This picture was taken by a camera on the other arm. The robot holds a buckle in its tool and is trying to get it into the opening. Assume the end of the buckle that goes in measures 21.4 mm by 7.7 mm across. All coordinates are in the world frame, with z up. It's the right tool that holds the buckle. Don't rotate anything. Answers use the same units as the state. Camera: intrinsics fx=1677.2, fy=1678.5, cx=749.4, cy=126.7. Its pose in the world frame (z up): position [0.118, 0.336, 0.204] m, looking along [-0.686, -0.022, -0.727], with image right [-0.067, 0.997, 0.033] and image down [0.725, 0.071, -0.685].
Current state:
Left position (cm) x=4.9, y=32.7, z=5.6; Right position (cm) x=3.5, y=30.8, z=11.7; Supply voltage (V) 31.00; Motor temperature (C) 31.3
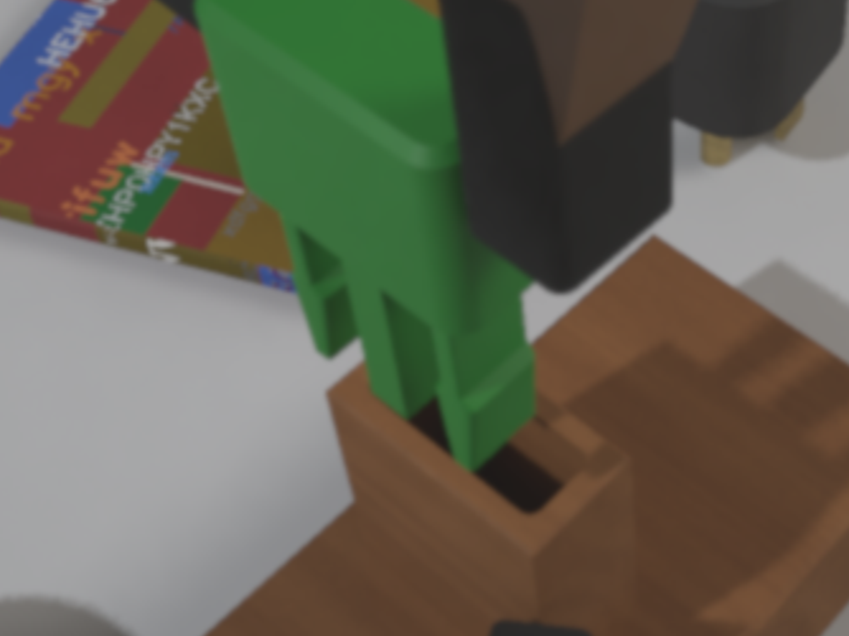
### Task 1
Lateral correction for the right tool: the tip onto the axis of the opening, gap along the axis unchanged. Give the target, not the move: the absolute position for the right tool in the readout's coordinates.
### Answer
x=3.1, y=31.1, z=11.7
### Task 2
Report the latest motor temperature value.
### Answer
31.3 C
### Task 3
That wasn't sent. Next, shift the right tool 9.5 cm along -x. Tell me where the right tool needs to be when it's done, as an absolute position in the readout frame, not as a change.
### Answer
x=-6.0, y=30.8, z=11.7
